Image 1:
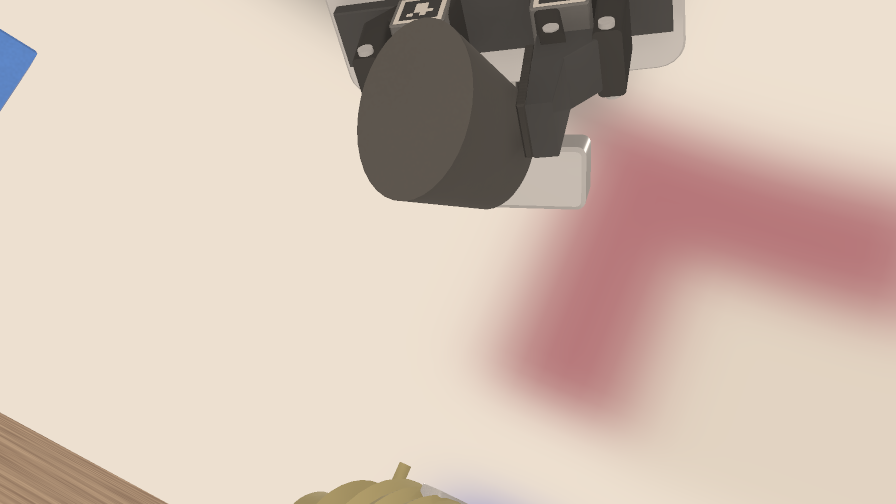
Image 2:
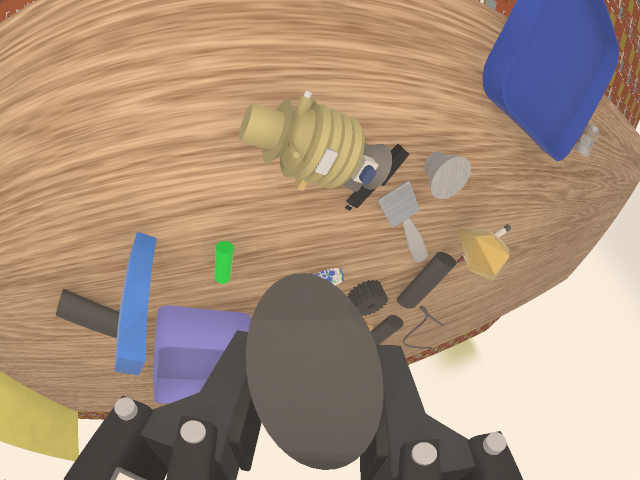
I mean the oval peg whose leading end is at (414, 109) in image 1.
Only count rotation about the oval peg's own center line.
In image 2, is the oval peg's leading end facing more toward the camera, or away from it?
Away

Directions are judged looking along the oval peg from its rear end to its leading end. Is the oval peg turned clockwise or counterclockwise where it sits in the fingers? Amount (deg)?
Counterclockwise, 17°

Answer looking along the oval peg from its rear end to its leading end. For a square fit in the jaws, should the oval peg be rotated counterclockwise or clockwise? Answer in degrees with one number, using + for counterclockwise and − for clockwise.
-17

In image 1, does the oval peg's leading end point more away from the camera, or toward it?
Toward
